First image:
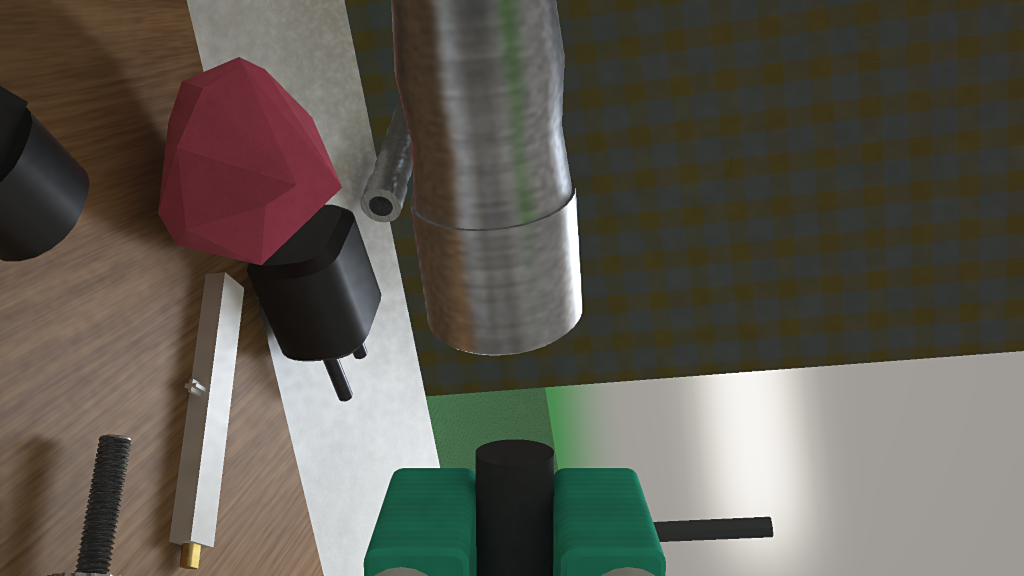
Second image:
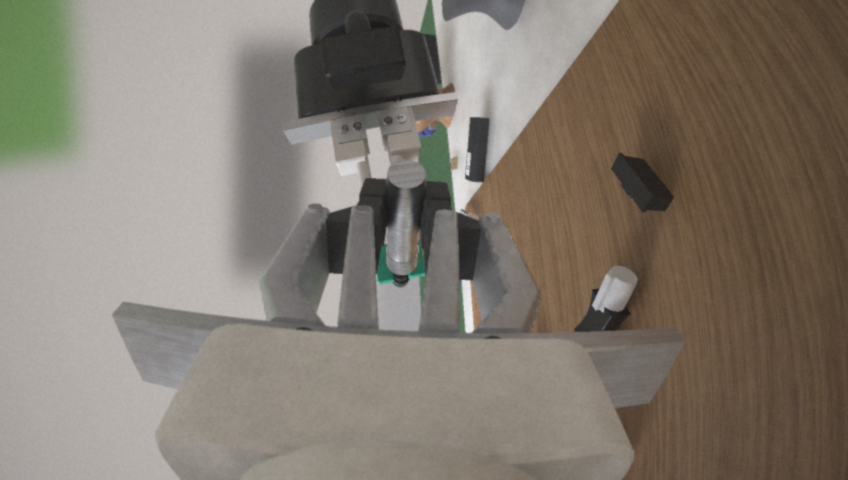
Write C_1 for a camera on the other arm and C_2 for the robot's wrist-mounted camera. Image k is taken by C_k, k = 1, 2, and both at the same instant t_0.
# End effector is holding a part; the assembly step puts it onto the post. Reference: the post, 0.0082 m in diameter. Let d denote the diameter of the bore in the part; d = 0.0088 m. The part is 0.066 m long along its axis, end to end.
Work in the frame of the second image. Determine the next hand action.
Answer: Swing the part's rear end 21° toward the bottom of the picture, pivoting on its leading end. Shift the part 3.8 mm toward the bottom of the picture. Then slide it straight on.
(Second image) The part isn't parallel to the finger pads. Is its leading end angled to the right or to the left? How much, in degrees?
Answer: 0°
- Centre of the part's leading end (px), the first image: (505, 313)
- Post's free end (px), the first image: (514, 452)
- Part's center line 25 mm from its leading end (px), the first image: (479, 59)
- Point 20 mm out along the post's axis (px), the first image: (514, 259)
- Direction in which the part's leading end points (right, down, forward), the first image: [0.08, 0.86, 0.50]
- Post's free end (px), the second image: (401, 271)
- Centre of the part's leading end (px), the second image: (401, 261)
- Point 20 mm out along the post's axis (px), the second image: (401, 268)
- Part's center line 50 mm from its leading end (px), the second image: (404, 201)
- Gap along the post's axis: 15.3 mm
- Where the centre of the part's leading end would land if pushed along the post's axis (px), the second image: (401, 264)
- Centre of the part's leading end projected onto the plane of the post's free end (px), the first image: (505, 464)
